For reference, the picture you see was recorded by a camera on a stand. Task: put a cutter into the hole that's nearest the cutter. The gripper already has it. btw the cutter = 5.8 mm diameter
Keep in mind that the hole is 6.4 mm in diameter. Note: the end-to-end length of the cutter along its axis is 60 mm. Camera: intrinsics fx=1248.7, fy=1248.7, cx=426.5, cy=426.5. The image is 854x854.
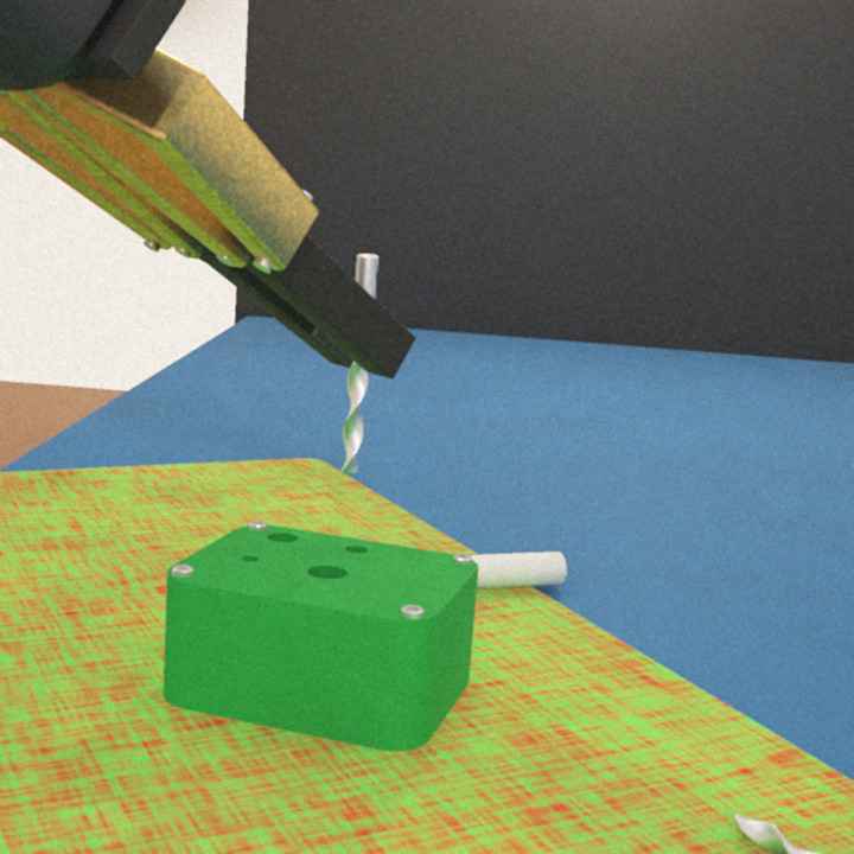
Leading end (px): (349, 471)
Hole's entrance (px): (356, 549)
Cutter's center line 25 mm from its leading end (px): (357, 383)
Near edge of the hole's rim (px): (356, 553)
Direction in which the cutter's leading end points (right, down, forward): [-0.09, 0.98, 0.20]
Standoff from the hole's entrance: 22.5 mm
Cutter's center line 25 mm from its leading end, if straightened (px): (355, 383)
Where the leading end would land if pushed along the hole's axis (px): (344, 549)

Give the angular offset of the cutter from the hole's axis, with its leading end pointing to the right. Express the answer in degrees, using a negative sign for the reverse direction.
-1.2

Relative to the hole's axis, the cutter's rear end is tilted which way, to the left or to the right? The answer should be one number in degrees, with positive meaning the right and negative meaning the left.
1.2
